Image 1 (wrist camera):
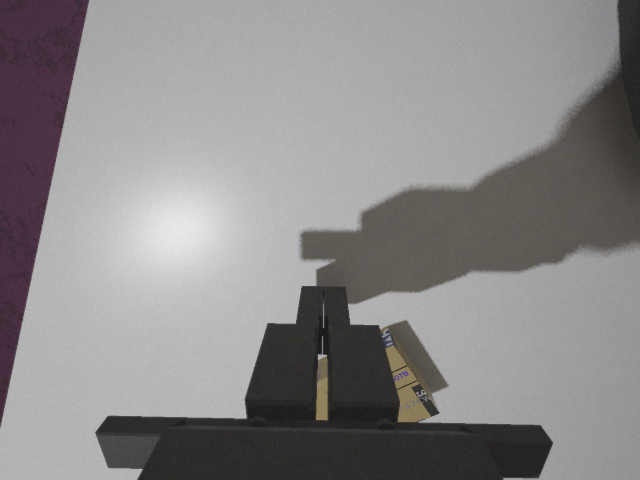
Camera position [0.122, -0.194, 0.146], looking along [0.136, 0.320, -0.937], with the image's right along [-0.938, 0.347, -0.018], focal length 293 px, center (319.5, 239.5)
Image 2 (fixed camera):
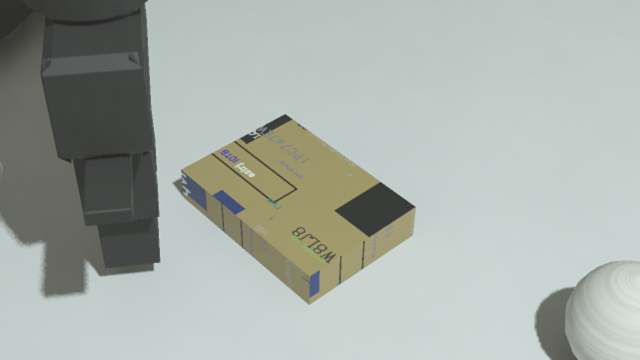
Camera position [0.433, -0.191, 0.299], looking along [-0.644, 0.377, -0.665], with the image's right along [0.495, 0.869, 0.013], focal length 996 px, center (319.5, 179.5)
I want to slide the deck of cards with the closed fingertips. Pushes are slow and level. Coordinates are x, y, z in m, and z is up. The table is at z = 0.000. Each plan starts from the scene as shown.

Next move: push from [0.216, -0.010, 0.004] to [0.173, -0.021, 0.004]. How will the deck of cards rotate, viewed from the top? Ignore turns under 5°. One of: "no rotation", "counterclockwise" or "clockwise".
counterclockwise

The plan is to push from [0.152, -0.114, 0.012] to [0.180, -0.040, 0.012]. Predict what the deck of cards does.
It slides, and turns counterclockwise by about 30° (seen from above).

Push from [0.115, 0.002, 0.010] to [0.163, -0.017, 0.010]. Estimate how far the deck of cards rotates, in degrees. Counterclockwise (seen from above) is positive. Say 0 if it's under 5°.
-17

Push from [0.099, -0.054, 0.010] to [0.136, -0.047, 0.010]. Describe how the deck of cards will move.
It slides along with almost no turn.

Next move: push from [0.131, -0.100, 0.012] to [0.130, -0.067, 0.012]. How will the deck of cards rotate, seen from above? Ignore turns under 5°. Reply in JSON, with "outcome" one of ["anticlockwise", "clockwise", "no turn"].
{"outcome": "clockwise"}

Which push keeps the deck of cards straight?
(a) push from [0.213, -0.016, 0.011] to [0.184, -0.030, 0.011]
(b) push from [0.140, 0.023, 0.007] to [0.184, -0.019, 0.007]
(a)
